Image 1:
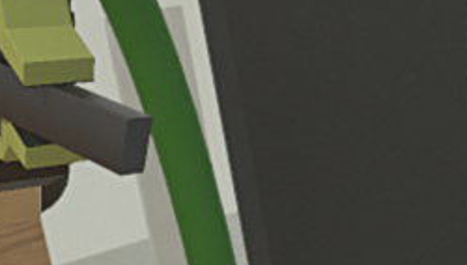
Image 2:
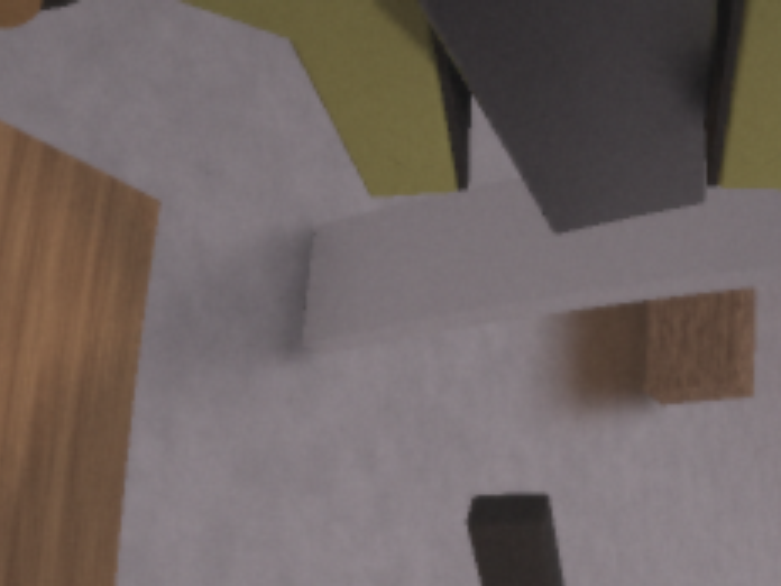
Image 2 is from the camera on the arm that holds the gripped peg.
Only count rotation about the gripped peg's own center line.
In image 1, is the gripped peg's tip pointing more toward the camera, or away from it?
toward
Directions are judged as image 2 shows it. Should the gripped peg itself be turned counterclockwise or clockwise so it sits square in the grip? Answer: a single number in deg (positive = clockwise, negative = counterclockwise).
12
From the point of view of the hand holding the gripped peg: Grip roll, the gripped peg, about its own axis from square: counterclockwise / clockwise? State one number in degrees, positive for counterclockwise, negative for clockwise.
12
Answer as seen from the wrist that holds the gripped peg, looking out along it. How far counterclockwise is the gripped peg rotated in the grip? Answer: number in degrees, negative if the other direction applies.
12
